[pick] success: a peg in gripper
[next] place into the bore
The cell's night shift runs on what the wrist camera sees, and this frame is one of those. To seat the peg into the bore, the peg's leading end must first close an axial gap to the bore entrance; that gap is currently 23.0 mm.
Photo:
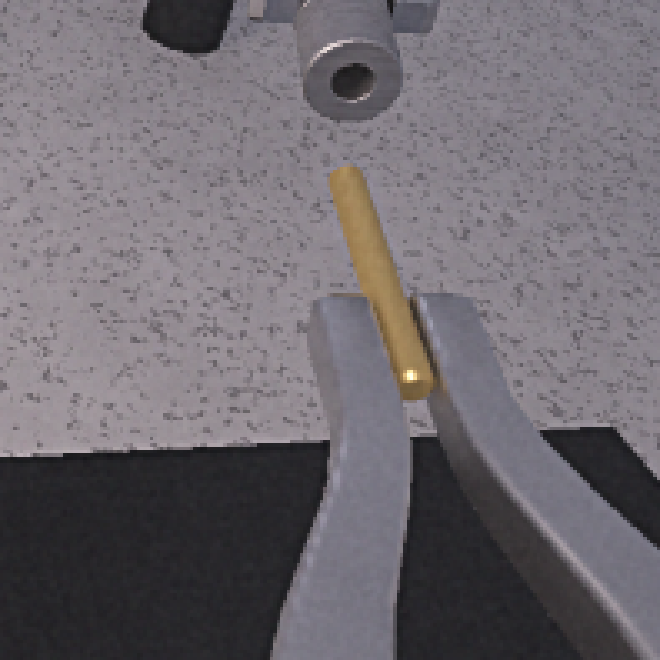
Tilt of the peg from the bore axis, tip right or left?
Left
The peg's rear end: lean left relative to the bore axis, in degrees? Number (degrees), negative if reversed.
-5
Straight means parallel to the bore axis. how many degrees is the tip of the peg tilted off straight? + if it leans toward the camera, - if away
+2°
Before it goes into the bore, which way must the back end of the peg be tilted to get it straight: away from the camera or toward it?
The back end must be tilted 2° toward the camera.
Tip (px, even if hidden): [345, 177]
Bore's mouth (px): [353, 82]
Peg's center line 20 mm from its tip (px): [376, 272]
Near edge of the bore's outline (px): [350, 64]
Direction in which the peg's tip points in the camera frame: [0.01, -0.63, 0.77]
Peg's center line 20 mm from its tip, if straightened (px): [361, 271]
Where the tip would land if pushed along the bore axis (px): [329, 86]
